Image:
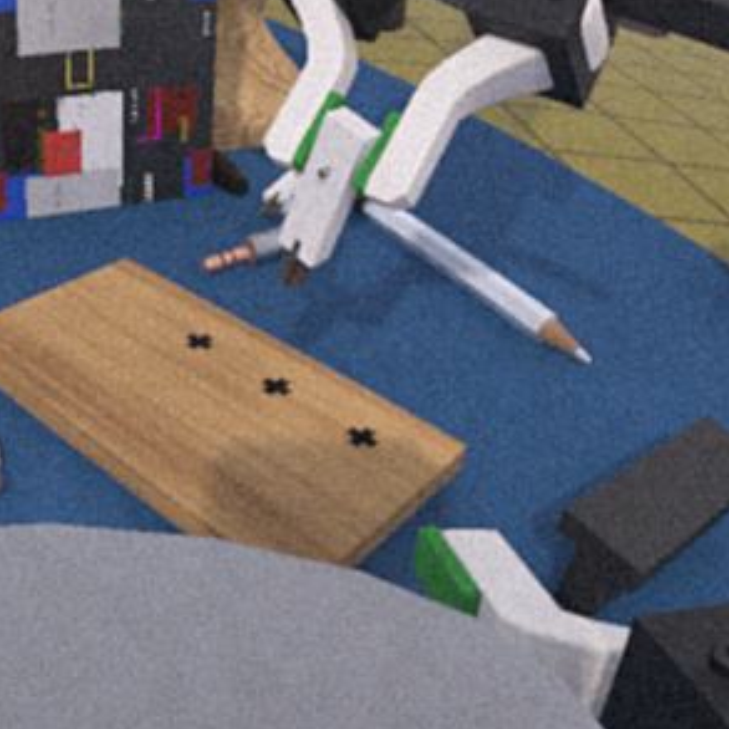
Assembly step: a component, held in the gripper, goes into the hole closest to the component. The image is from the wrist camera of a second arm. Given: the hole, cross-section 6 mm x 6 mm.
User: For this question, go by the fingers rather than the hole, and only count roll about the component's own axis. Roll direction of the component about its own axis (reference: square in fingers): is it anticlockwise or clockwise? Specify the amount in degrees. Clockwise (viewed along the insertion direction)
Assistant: Hard to tell from this view: somewhere between 18° clockwise and 19° anticlockwise. I'd look again from closer, or from another side.
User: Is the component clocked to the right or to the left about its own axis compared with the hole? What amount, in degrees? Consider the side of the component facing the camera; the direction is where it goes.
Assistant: Hard to tell from this view: somewhere between 32° left and 5° right. A closer look or another angle would help.
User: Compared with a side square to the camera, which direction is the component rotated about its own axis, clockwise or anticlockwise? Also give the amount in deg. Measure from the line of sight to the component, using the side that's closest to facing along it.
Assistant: Unclear from this view: somewhere between 37° clockwise and 0°. I'd look again from closer, or from another side.
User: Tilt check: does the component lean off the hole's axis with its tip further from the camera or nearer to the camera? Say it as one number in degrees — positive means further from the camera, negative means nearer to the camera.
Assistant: 10
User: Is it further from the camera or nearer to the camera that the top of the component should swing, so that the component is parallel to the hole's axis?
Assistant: further
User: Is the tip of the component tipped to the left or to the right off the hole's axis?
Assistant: left
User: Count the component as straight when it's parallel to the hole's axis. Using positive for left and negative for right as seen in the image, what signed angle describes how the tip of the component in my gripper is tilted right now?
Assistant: 13°
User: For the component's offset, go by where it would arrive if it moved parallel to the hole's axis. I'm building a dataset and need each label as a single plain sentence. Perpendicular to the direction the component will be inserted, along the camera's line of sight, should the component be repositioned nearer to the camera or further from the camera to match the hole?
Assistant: It should be repositioned further from the camera.
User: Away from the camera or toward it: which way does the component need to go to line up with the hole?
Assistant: away
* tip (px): x=288, y=284
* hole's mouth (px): x=276, y=386
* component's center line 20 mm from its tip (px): x=325, y=195
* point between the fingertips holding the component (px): x=330, y=182
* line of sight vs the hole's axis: 54°
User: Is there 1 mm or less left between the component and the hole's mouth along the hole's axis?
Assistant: no
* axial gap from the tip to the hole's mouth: 28 mm
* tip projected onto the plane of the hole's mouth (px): x=273, y=408
